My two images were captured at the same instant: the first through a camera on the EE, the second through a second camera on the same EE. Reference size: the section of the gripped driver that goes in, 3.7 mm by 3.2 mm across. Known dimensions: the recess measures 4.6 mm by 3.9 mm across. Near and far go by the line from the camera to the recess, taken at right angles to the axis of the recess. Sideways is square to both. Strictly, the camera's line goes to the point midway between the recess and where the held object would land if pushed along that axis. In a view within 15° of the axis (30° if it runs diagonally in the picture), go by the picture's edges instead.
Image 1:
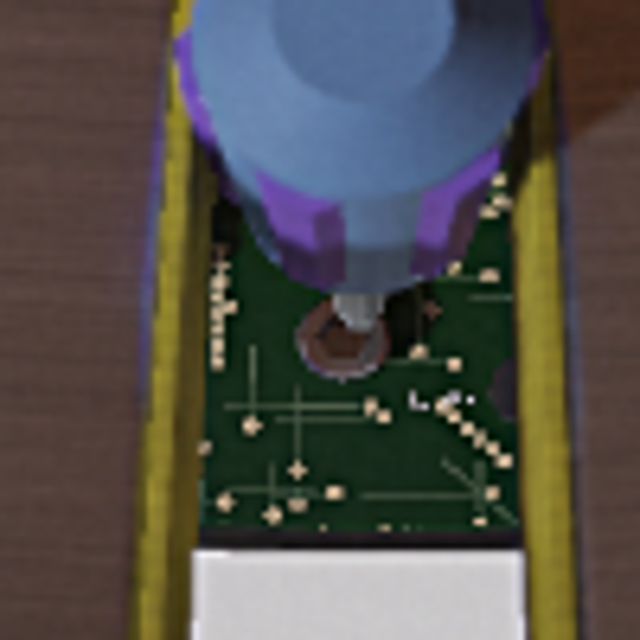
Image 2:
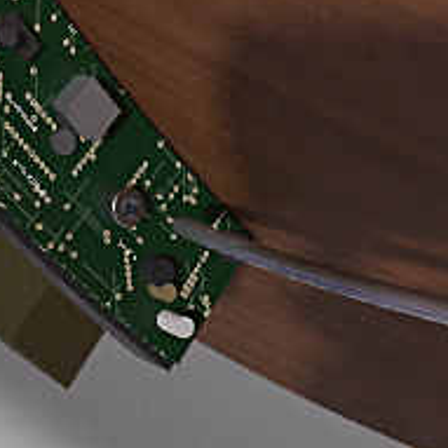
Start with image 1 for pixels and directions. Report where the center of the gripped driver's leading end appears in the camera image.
(360, 310)
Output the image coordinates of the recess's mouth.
(343, 337)
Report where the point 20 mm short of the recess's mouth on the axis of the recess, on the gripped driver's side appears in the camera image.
(335, 307)
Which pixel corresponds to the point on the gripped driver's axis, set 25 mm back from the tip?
(360, 280)
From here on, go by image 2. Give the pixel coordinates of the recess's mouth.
(129, 208)
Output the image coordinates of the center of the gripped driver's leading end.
(178, 225)
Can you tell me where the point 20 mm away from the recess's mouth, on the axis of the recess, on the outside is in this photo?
(189, 226)
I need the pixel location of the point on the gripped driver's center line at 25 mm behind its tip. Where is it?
(266, 257)
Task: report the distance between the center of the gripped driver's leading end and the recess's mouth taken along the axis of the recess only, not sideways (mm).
14 mm
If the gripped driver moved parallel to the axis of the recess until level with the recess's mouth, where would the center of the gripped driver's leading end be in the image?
(136, 212)
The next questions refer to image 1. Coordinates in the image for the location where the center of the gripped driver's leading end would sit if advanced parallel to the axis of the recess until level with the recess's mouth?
(364, 331)
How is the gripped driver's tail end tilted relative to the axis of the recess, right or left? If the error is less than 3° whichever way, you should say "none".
none
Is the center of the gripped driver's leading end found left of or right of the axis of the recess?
Right
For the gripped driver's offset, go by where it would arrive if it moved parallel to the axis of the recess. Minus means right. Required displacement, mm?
2 mm
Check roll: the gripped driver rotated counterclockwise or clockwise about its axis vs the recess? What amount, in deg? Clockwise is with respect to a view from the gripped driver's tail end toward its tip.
Hard to tell from this view: probably between 23° clockwise and 9° counterclockwise. A closer look or another angle would help.
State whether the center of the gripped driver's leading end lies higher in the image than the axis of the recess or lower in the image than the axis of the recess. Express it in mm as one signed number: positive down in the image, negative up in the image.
-1
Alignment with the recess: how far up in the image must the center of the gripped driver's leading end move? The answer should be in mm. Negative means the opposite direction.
-1
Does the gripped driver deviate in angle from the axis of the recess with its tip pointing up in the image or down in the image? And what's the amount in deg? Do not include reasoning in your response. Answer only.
Up, 3°
